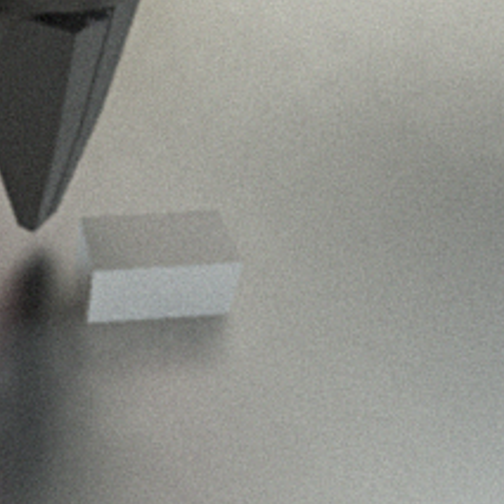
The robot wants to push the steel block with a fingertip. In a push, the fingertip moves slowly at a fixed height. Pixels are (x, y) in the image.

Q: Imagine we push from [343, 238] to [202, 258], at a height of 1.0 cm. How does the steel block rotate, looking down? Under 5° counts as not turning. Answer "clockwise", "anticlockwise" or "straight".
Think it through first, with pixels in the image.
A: In the image, it goes mostly left.
The center of mass is at [153, 265].
The push's line passes through the center of mass.
Pushing left, through the center of mass, slides it with almost no turn.
Answer: straight
